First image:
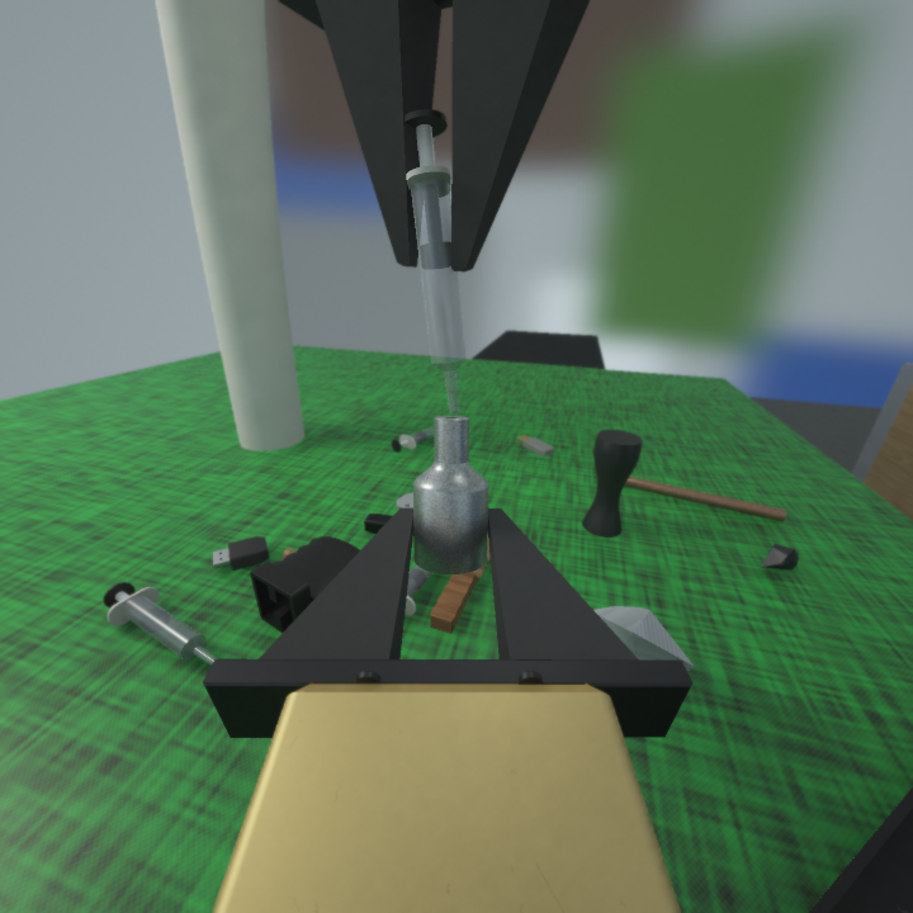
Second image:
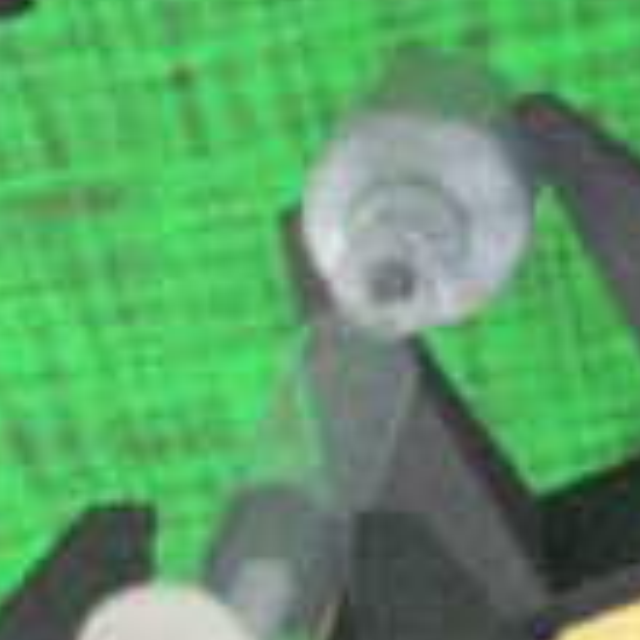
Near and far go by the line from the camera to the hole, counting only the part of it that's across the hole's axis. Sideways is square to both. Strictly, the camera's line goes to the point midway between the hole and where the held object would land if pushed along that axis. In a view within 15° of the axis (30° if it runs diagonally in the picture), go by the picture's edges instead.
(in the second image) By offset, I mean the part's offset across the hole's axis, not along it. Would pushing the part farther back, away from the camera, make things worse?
No

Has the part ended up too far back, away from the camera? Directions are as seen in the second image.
No

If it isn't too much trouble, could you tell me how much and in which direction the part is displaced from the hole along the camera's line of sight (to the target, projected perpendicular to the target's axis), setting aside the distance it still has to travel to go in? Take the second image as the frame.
1.4 mm toward the camera

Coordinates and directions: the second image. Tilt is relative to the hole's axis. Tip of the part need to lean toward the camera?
No

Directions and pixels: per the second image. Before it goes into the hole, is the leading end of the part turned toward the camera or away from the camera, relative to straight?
toward

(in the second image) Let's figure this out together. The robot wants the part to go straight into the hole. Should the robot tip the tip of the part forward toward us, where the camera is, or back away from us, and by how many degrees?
Back away from us, 9 degrees.
